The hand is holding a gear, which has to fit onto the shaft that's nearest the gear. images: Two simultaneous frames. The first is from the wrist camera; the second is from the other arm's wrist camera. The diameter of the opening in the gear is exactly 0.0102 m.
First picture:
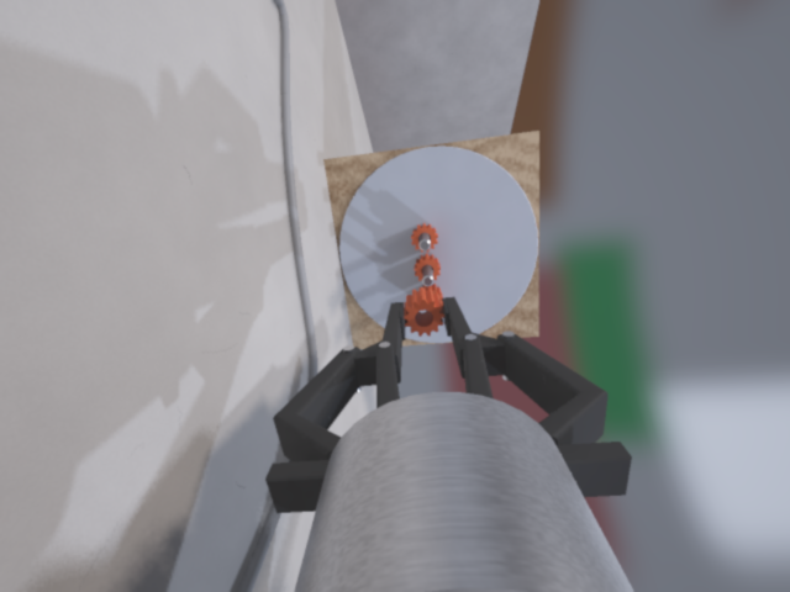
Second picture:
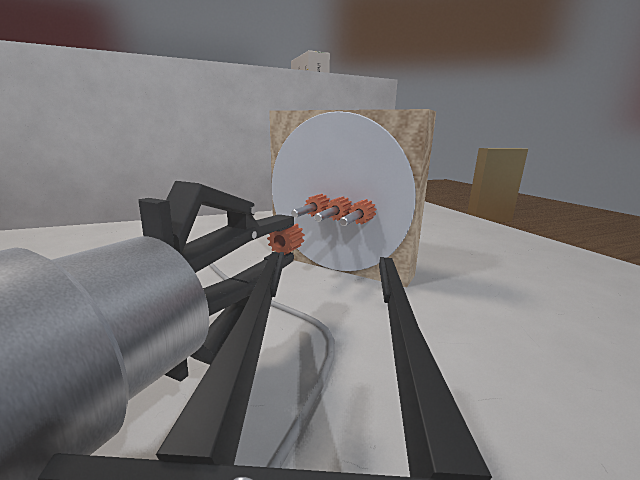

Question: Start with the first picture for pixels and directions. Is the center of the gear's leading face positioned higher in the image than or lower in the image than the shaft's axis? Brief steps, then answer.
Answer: Leading end at (422, 304), shaft at (428, 281)
Gap along the axis ≈ 45.2 mm
Pushed straight on, it lands at (422, 285)
Its miss has a component of 4.2 px toward the bottom of the picture
Scale that way ≈ 1.34 px/mm
Offset = 4.2 / 1.34 = 3.1 mm
Answer: lower
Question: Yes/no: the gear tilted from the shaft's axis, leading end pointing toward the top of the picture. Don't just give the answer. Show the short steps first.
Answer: Leading end at (422, 304)
20 mm back along its center line: (424, 318)
If it were straight, that would be at (422, 315)
The difference has a component of 2.5 px toward the bottom of the picture
At about 1.74 px/mm, that's 2.5 / 1.74 = 1.4 mm
Its rear end leans asin(1.4 / 20) = 4° that way, so its leading end points toward the top of the picture
Answer: yes
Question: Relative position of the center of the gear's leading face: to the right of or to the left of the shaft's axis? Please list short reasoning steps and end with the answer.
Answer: Leading end at (422, 304), shaft at (428, 281)
Gap along the axis ≈ 45.2 mm
Pushed straight on, it lands at (422, 285)
Its miss has a component of 5.2 px left
Scale that way ≈ 1.39 px/mm
Offset = 5.2 / 1.39 = 3.7 mm
Answer: left
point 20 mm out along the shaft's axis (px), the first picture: (428, 288)
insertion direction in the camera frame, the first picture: [0.08, -0.28, 0.96]
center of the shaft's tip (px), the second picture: (317, 217)
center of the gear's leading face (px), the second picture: (292, 235)
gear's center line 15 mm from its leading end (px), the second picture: (283, 239)
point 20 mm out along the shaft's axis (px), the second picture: (306, 222)
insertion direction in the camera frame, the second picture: [0.48, -0.29, 0.83]
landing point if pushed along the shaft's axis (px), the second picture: (320, 222)
